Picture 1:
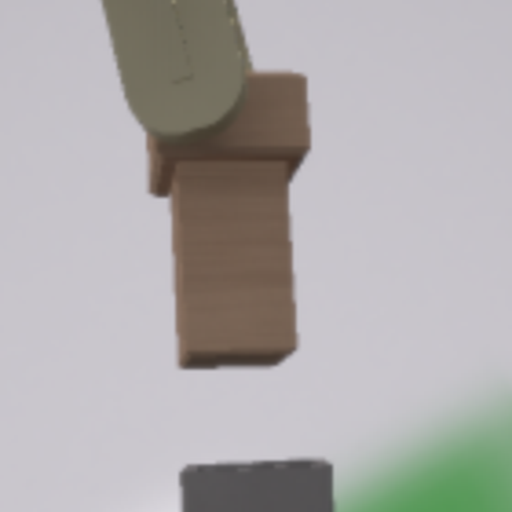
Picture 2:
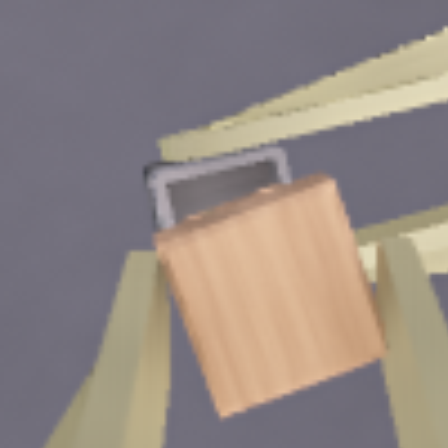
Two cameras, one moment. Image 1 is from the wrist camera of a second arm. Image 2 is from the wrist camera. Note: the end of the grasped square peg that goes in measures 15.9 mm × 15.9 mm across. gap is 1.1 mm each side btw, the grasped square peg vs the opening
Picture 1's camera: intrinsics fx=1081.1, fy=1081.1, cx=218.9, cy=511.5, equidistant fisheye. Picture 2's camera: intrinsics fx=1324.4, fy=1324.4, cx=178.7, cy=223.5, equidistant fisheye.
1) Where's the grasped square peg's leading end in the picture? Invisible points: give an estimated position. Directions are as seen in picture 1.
(235, 361)

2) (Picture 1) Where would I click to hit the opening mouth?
(255, 464)

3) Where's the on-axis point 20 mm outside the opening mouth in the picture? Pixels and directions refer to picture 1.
(248, 330)

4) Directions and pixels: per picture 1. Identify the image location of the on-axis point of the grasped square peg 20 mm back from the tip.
(228, 231)

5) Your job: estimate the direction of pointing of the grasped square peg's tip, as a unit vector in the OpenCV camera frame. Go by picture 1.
[0.05, 1.00, 0.01]

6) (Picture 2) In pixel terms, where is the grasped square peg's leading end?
(249, 250)

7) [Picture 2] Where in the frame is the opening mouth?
(232, 225)

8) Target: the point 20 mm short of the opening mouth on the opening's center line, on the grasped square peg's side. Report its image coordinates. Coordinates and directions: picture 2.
(252, 240)

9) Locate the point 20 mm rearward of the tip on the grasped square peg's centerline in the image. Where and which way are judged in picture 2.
(261, 272)

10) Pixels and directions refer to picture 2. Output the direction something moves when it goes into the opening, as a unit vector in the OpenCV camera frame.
[-0.11, -0.11, 0.99]

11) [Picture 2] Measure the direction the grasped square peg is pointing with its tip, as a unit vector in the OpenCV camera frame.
[-0.03, -0.12, 0.99]

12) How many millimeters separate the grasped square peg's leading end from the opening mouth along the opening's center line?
15.5 mm

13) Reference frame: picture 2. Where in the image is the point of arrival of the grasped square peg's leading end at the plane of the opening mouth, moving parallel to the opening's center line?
(234, 238)

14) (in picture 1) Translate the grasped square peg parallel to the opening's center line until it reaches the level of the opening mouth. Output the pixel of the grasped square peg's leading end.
(241, 465)

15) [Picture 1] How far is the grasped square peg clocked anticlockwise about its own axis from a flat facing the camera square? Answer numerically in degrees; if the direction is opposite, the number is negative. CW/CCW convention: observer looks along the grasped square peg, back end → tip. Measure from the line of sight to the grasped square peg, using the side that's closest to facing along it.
8

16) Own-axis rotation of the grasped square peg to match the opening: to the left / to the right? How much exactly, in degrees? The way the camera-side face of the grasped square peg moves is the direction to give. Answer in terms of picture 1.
8° left

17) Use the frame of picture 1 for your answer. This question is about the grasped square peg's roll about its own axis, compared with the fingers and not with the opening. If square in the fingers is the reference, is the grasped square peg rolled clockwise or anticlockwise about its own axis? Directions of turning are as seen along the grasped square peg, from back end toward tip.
Anticlockwise

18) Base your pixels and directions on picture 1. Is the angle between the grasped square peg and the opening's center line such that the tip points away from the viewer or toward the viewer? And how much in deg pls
5° toward

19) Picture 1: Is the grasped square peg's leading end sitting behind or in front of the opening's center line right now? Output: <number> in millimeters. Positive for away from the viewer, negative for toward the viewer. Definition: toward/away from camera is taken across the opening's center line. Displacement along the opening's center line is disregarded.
0.2

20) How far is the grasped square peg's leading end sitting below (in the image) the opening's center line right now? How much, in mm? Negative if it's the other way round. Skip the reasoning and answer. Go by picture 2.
2.1
